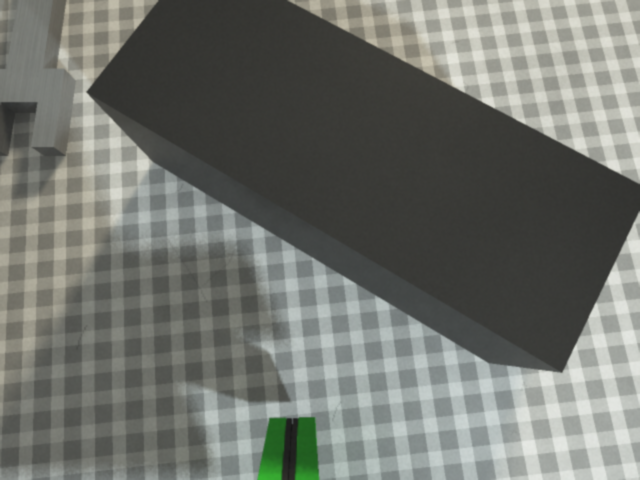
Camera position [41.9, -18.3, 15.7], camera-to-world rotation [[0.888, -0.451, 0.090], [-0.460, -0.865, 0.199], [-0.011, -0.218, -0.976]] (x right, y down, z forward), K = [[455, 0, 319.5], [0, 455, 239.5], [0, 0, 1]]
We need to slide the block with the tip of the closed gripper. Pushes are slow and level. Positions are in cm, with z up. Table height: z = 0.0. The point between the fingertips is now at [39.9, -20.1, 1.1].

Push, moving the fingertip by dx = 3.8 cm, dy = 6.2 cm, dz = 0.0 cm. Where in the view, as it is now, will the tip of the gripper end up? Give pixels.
[311, 196]

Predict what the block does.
It slides, and turns clockwise by about 10° (seen from above).

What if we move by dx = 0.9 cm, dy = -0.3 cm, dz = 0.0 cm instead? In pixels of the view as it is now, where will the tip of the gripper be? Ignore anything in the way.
[324, 421]
